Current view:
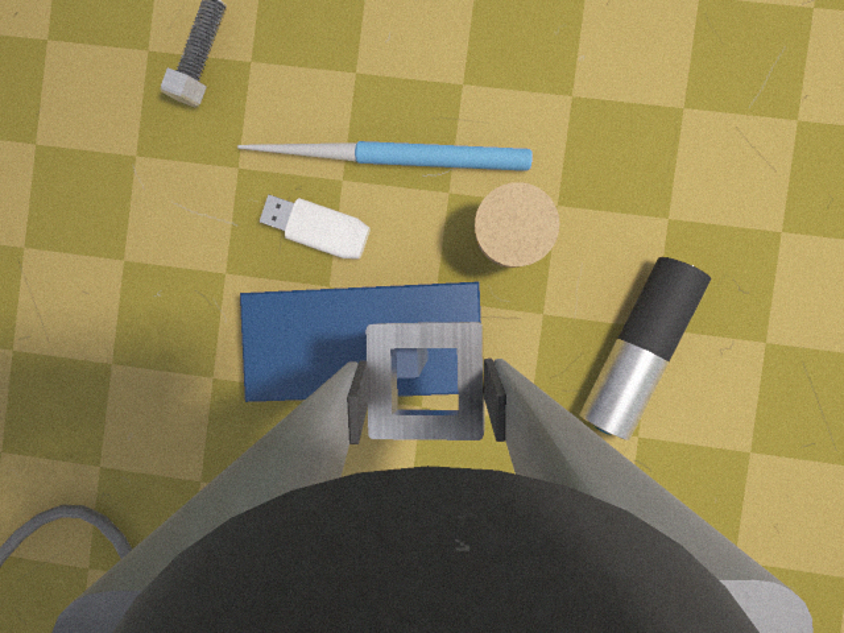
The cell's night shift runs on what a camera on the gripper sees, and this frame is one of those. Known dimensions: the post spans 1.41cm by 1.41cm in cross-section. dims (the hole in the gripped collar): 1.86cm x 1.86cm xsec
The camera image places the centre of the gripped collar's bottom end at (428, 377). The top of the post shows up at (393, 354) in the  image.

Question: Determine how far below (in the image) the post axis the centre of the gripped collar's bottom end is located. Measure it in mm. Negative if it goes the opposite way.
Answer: 6.3

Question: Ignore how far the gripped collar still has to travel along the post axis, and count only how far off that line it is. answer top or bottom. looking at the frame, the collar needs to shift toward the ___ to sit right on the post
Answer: top

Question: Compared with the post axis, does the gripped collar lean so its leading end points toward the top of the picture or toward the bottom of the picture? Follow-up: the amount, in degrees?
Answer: 0 degrees
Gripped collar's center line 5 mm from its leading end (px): (426, 380)
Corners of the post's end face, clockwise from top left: (369, 332), (416, 330), (418, 377), (371, 379)
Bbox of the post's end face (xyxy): [369, 330, 418, 379]
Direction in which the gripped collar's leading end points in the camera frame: [0.14, -0.02, 0.99]

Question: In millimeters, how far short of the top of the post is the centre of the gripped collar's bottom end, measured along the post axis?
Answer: Hard to tell from nearly end-on: about 0 to 8 mm. A side view would settle it.
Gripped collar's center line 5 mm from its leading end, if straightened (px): (427, 380)
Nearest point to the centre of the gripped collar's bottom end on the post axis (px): (392, 356)
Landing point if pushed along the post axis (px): (429, 376)
